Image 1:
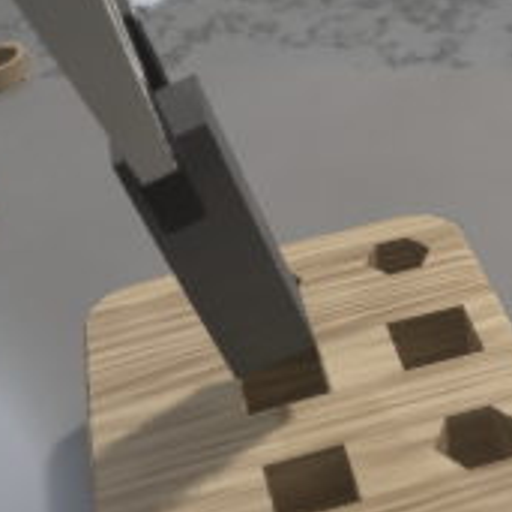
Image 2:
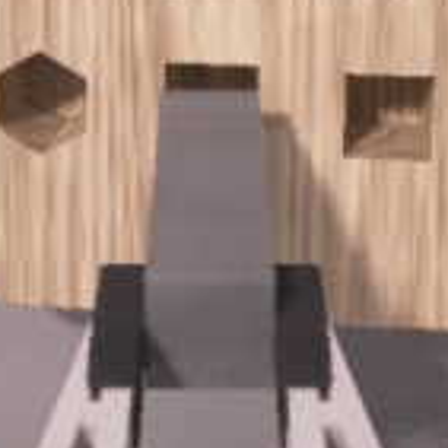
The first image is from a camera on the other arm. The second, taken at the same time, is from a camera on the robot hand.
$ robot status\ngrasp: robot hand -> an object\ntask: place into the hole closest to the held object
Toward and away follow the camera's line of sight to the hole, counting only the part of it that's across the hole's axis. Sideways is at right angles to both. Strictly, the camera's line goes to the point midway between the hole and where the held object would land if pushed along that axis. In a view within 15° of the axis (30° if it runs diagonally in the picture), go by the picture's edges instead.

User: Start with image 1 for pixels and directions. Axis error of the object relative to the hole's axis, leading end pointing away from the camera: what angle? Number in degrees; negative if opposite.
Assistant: 6
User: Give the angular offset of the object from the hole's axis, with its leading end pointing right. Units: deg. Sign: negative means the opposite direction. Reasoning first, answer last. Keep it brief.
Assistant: Leading end at (268, 333)
20 mm back along its center line: (226, 255)
If it were straight, that would be at (246, 240)
The difference has a component of 23.1 px left
At about 5.9 px/mm, that's 23.1 / 5.9 = 3.9 mm
Its tail end leans asin(3.9 / 20) = 11° that way, so its leading end points right
Answer: 11
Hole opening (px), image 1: (281, 376)
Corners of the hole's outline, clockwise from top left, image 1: (235, 362), (315, 341), (330, 391), (246, 414)
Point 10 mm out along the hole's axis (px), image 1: (271, 334)
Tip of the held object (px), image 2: (209, 133)
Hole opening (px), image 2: (211, 110)
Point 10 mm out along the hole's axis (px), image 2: (205, 128)
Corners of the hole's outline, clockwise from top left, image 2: (165, 63), (259, 66), (257, 157), (165, 153)
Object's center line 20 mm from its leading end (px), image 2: (209, 201)
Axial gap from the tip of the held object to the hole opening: 10.8 mm
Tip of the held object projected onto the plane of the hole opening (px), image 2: (216, 113)
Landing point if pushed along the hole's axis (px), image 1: (279, 379)
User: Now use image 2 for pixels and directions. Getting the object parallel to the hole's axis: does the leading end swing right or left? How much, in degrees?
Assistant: 9 degrees right
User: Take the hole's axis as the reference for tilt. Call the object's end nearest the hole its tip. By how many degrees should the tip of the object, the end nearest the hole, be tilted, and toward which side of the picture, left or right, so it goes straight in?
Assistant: 9° to the right
